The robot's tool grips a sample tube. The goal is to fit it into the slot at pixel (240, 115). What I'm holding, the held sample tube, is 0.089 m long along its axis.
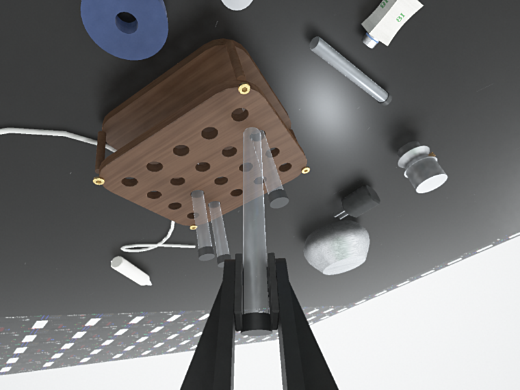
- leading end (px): (251,133)
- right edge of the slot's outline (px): (248,112)
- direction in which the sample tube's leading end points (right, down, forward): [-0.03, -0.83, 0.56]
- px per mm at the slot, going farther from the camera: 1.4
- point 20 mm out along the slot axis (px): (247,140)
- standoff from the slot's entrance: 25.1 mm
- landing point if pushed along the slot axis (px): (241,99)
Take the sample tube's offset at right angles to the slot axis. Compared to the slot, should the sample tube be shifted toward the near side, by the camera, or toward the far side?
Toward the far side, 9.9 mm.
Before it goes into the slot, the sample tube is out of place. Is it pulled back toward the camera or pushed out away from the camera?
Pulled back
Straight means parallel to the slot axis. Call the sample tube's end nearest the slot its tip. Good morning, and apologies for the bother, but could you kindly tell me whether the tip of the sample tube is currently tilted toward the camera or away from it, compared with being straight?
Away
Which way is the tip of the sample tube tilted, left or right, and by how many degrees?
Right, 11 degrees
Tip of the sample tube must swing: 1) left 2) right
1
